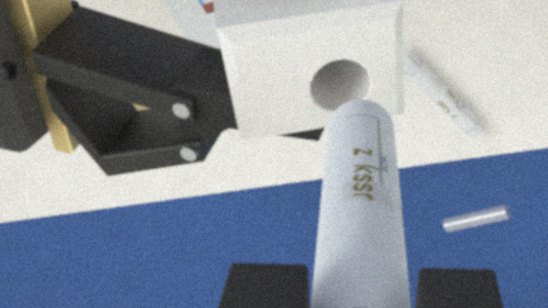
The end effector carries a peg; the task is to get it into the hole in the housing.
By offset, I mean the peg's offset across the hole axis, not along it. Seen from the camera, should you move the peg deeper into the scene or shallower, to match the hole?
Deeper
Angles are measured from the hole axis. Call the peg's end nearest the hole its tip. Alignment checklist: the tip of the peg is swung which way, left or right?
right
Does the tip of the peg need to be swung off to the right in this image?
No.
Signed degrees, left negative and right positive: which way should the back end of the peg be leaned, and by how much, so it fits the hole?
+8°
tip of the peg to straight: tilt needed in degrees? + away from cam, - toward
-16°
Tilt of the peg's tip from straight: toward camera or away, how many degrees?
Away, 16°
